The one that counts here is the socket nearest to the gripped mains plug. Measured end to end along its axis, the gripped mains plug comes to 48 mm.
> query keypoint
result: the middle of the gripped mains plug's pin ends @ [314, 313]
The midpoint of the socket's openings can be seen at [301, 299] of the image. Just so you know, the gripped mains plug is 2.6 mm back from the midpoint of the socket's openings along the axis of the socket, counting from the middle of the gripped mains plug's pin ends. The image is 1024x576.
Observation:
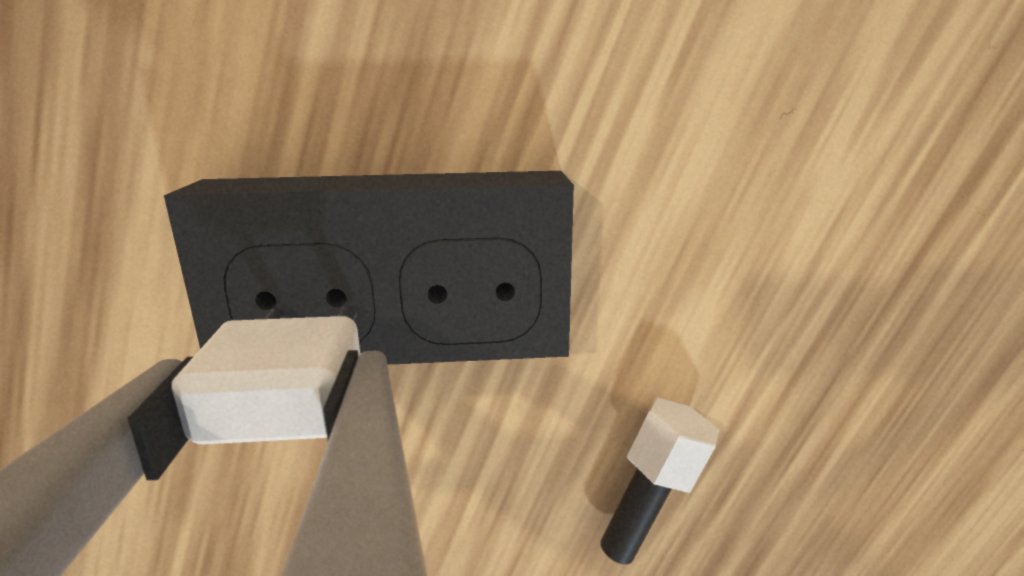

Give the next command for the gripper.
Shift the gripped mains plug 4 mm left and 3 mm up in the image. Then slide it straight in.
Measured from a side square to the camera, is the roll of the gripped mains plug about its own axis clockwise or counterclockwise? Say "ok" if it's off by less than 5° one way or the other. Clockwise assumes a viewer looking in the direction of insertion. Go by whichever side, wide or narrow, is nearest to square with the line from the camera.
counterclockwise
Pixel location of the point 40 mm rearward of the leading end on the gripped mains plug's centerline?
[267, 393]
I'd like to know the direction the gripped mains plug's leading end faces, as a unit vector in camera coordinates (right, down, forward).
[-0.08, -0.38, 0.92]
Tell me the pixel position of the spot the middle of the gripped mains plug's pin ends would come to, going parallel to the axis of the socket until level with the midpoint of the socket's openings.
[316, 309]
